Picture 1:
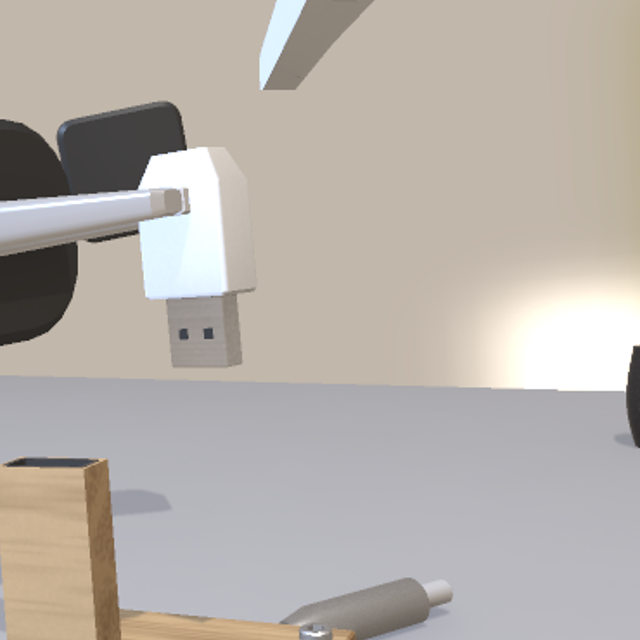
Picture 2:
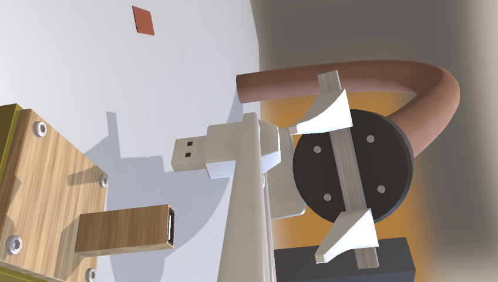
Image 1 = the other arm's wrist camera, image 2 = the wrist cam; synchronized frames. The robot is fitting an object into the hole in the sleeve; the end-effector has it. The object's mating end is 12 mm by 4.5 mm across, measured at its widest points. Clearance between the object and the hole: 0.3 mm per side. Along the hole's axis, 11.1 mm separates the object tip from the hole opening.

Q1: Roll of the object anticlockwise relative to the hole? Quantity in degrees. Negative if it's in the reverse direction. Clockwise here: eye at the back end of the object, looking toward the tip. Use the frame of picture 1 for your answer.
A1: -16

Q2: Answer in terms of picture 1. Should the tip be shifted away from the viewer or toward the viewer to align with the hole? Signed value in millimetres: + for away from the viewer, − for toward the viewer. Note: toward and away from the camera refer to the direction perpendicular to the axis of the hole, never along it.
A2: -20

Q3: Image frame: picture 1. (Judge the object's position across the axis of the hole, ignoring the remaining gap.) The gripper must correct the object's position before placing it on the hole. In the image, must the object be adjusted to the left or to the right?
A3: To the left

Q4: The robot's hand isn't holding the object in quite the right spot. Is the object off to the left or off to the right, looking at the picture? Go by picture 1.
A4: It's off to the right.

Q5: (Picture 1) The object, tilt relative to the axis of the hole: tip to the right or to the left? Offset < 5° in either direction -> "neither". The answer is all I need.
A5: neither

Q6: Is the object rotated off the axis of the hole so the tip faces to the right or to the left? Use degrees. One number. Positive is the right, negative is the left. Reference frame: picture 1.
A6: 1

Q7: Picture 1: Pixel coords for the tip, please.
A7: [206, 365]

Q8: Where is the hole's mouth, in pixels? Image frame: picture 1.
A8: [50, 462]

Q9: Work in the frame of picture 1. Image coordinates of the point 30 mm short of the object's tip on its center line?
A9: [191, 190]

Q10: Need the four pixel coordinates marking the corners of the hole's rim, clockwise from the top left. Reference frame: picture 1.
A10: [6, 465], [23, 458], [94, 460], [79, 467]

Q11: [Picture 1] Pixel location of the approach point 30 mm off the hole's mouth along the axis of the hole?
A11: [35, 267]

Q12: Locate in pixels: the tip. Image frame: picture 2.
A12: [175, 155]

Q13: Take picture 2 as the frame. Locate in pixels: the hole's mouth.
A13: [171, 226]

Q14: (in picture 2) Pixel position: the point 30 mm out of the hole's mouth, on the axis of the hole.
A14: [245, 218]

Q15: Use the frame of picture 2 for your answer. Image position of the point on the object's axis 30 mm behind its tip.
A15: [260, 145]

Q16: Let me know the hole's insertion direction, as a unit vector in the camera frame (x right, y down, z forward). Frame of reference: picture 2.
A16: [-0.98, 0.13, 0.13]

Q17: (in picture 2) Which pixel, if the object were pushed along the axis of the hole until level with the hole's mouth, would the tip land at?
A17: [144, 159]

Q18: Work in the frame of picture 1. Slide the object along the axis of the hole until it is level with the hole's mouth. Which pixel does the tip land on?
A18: [211, 430]
